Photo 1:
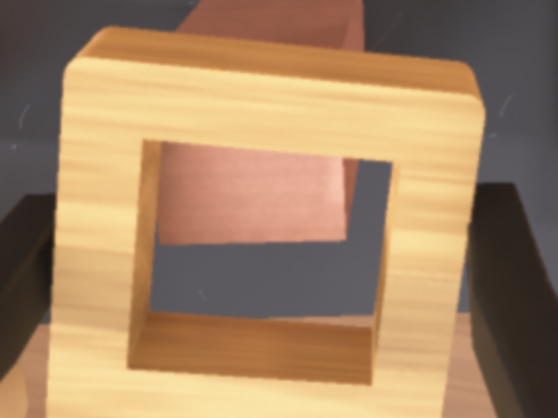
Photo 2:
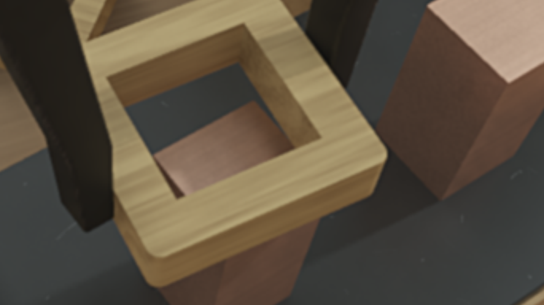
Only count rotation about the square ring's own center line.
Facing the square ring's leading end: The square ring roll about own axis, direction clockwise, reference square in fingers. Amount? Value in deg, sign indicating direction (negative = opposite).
-8
